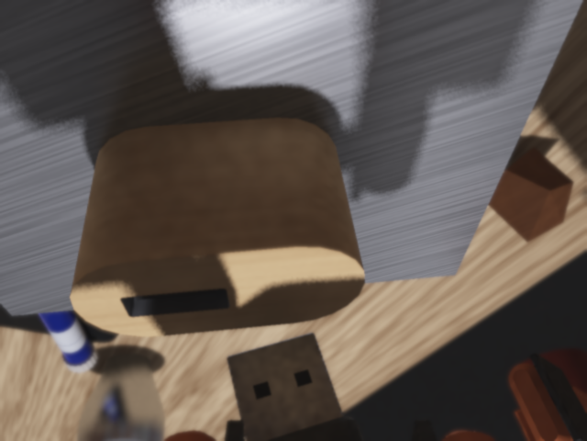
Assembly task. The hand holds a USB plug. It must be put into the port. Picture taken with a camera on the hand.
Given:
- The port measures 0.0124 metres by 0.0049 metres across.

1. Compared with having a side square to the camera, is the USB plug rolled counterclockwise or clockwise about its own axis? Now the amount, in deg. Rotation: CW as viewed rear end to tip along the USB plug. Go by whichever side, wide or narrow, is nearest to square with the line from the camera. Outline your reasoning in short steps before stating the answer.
Across its tip, its midline runs from (227, 362) to (313, 338)
Square to the camera, that would run from (227, 364) to (313, 336)
So it's rolled about 5° clockwise
Answer: Clockwise, 5°
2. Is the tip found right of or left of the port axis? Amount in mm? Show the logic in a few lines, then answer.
Tip at (271, 350), port at (176, 303)
Gap along the axis ≈ 2.5 mm
Pushed straight in, it lands at (269, 333)
Its miss has a component of 91.9 px right
Scale that way ≈ 7.84 px/mm
Offset = 91.9 / 7.84 = 11.7 mm
Answer: Right, 11.7 mm
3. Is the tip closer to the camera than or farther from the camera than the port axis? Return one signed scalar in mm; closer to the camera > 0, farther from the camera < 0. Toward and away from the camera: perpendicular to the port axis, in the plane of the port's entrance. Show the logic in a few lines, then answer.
Tip at (271, 350), port at (176, 303)
Gap along the axis ≈ 2.5 mm
Pushed straight in, it lands at (269, 333)
Its miss has a component of 34.6 px farther from the camera
Scale that way ≈ 3.72 px/mm
Offset = 34.6 / 3.72 = 9.3 mm
Answer: -9.3
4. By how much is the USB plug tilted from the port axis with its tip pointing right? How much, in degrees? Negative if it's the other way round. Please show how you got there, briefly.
Tip at (271, 350)
10 mm back along its center line: (292, 423)
If it were straight, that would be at (277, 426)
The difference has a component of 15.3 px right
At about 8.13 px/mm, that's 15.3 / 8.13 = 1.9 mm
Its rear end leans asin(1.9 / 10) = 11° that way, so its tip points left
Answer: -11
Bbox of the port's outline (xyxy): [118, 287, 230, 317]
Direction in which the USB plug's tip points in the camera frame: [-0.29, -0.75, 0.59]
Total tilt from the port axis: 11°
